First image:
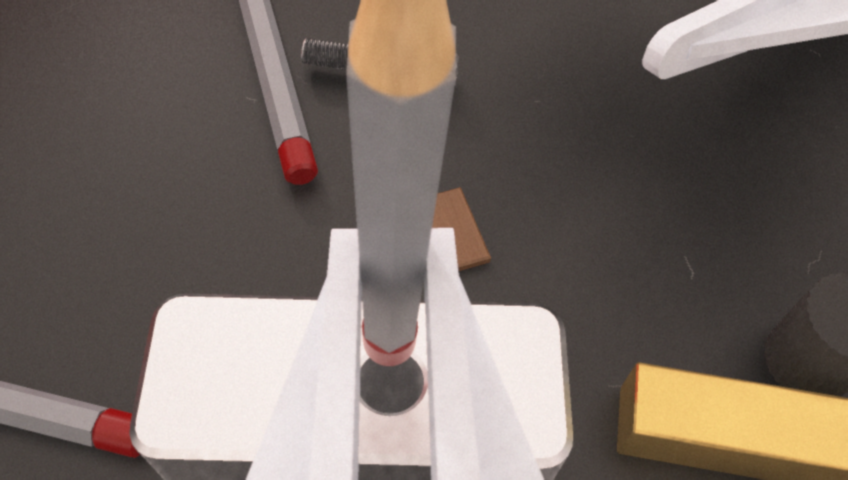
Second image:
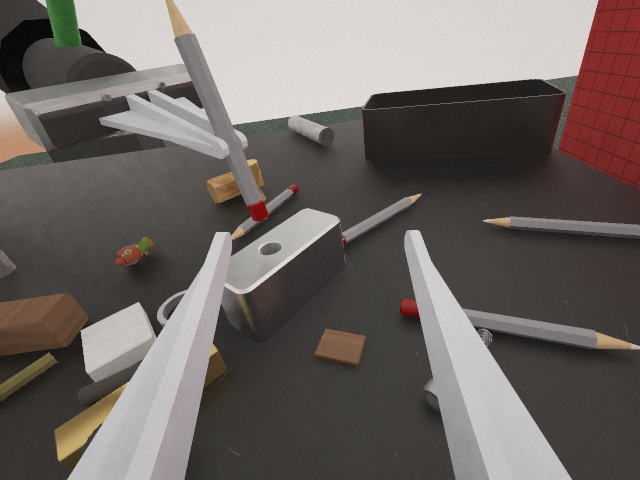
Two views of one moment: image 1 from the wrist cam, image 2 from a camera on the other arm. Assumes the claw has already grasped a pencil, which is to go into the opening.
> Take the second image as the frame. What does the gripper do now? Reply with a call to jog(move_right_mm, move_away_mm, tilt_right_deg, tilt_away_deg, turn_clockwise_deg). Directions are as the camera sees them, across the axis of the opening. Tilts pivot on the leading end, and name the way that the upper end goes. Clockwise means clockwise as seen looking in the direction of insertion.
jog(0.2, -0.5, 6, -7, 0)
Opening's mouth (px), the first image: (390, 379)
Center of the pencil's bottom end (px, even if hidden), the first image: (389, 341)
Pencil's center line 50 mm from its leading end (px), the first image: (393, 243)
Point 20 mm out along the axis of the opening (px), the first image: (389, 339)
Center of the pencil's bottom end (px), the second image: (261, 218)
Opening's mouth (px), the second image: (270, 247)
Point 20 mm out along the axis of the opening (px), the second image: (262, 219)
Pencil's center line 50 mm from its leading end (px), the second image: (224, 132)
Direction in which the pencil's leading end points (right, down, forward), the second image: [0.27, 0.85, 0.45]
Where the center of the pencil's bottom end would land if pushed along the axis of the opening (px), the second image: (269, 247)
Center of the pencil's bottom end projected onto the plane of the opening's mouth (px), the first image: (390, 382)
